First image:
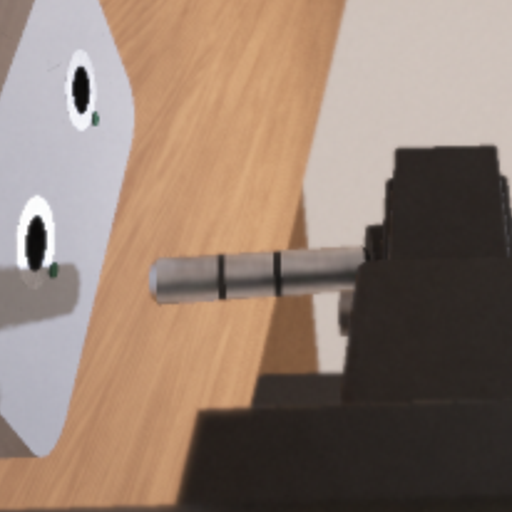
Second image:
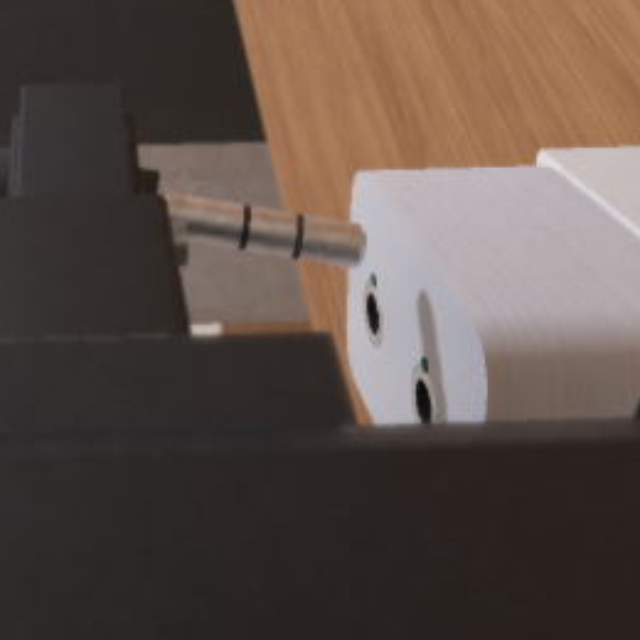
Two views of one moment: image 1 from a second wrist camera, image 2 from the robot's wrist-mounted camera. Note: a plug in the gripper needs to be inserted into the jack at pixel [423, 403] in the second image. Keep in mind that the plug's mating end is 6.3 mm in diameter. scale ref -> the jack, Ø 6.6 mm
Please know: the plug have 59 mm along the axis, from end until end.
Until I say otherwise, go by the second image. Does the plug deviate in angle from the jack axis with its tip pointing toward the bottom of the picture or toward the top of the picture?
down

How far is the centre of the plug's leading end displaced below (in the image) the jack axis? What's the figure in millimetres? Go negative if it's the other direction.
-21

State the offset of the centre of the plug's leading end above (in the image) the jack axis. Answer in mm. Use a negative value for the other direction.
+21

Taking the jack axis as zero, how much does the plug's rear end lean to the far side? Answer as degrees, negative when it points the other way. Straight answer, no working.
+2

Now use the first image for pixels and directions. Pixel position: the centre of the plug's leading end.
[150, 281]

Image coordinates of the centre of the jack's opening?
[35, 242]

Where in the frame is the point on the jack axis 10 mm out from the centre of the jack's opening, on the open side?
[121, 240]

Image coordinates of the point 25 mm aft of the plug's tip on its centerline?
[334, 269]

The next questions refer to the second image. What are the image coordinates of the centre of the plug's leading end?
[363, 247]

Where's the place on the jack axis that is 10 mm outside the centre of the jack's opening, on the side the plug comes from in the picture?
[352, 405]

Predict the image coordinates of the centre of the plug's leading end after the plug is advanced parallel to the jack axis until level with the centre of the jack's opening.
[415, 245]

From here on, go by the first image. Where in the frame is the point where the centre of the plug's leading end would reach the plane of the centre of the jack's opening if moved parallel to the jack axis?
[96, 283]
